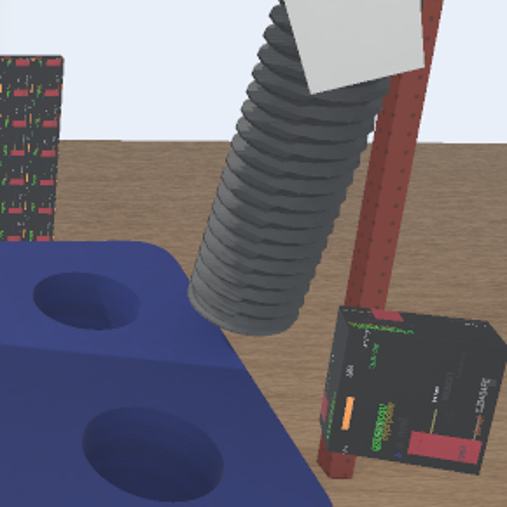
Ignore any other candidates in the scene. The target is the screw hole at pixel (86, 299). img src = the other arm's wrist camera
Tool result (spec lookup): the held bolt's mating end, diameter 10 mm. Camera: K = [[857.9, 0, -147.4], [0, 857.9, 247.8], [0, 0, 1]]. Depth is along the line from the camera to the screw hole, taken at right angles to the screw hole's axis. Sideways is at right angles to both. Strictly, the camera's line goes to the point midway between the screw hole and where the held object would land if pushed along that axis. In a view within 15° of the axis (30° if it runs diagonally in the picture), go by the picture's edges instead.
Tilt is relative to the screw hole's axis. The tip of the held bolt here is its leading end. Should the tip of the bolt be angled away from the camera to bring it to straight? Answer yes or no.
no
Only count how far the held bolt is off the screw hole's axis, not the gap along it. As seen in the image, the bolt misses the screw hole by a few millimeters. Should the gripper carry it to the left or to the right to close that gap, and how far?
To the left, 14.0 mm
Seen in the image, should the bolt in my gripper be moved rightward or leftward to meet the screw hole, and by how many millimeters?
Leftward, 14.0 mm
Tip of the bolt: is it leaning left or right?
Left.
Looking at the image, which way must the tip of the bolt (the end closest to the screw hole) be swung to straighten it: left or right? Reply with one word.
right
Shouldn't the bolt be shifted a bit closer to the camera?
No
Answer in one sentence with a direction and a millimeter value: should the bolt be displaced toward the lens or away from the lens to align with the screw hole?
It should be displaced 0.6 mm away from the lens.
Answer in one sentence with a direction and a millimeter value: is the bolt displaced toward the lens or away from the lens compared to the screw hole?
It is displaced 0.6 mm toward the lens.
